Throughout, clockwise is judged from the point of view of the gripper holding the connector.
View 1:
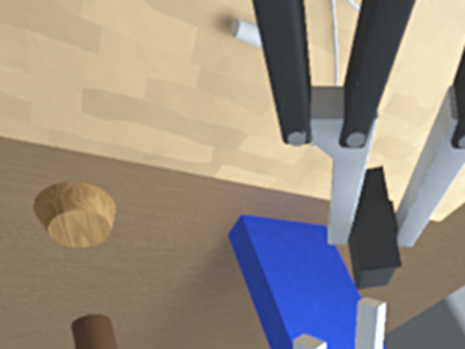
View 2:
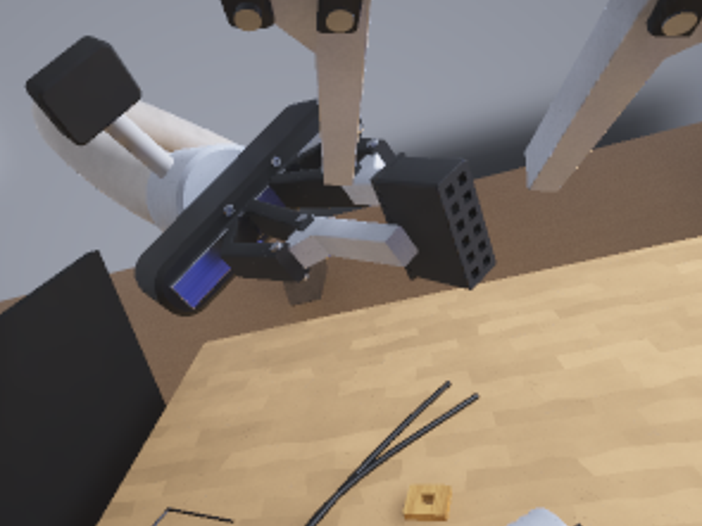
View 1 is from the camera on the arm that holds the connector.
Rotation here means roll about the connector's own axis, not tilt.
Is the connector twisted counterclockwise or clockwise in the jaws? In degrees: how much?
10 degrees counterclockwise
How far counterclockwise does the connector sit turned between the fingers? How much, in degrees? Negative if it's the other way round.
10
